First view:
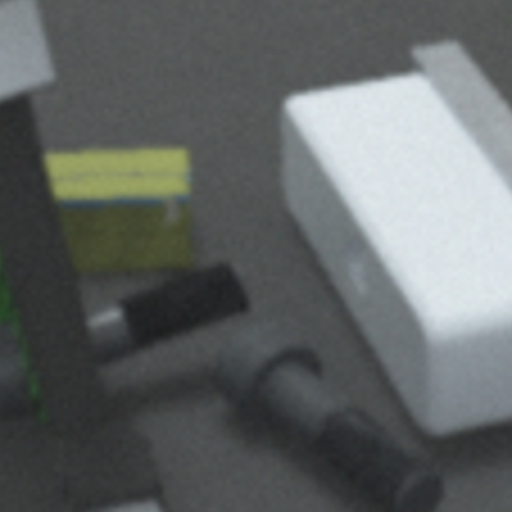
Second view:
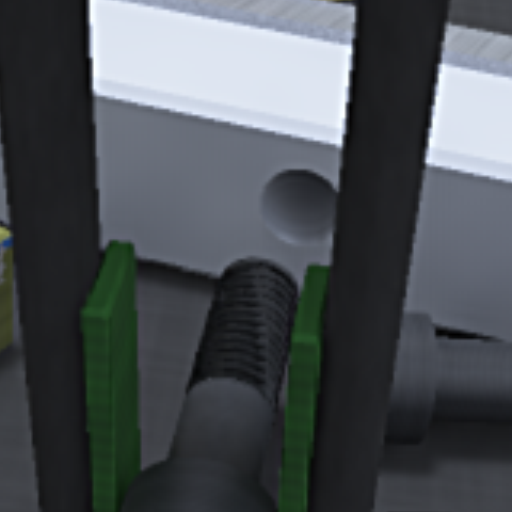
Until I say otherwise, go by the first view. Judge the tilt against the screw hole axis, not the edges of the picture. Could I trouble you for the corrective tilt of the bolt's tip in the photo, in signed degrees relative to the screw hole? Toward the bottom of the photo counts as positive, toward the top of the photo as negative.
+9°
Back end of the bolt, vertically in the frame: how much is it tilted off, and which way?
9°, down
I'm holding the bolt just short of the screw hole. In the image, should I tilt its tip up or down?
Down
